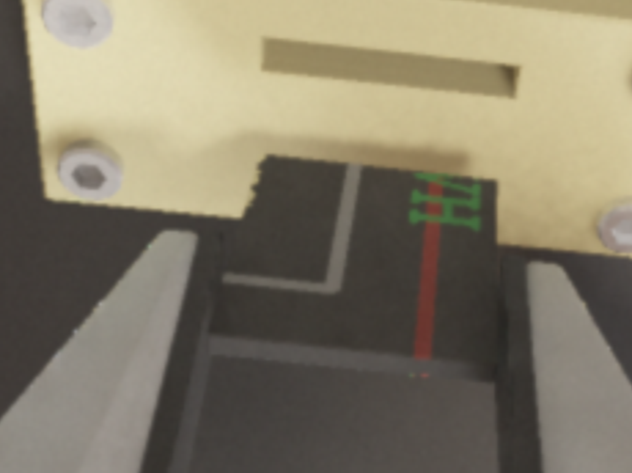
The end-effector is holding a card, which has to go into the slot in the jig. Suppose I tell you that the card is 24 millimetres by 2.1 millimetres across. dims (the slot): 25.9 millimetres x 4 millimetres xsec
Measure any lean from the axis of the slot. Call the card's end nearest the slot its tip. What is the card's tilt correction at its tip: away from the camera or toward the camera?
The tip needs 9° toward the camera.

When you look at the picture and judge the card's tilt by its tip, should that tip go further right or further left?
The tip should go further left.

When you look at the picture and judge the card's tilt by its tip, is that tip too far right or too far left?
The tip is too far right.

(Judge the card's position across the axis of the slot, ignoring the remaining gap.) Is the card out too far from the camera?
Yes

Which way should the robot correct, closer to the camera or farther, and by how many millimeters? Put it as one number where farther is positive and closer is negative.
-8 mm
